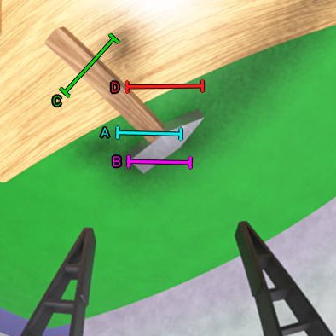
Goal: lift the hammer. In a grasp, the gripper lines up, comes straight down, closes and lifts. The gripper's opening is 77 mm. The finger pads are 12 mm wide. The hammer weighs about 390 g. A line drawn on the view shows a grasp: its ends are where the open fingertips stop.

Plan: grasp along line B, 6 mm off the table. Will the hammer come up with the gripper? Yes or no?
No
